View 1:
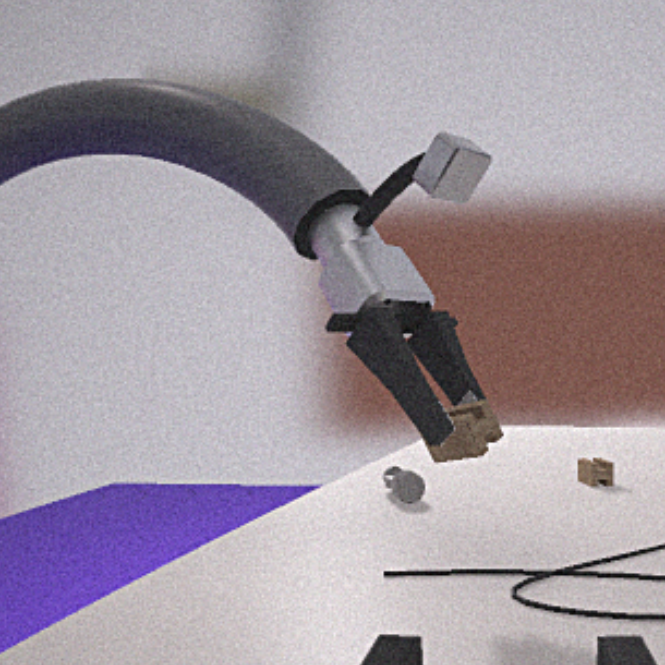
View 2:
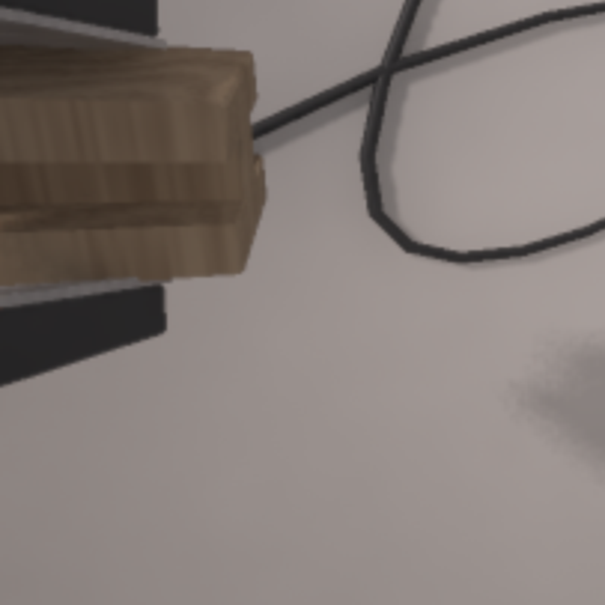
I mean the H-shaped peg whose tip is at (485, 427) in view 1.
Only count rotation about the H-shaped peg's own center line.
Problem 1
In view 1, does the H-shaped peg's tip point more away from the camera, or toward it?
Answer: Toward
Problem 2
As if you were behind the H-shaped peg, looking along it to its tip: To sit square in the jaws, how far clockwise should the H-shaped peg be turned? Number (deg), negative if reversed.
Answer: -24
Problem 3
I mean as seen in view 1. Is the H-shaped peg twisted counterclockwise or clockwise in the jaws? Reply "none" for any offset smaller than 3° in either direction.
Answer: Counterclockwise
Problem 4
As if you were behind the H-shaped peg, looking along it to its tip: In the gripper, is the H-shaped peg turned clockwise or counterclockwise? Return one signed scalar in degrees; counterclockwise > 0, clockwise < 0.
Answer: -24
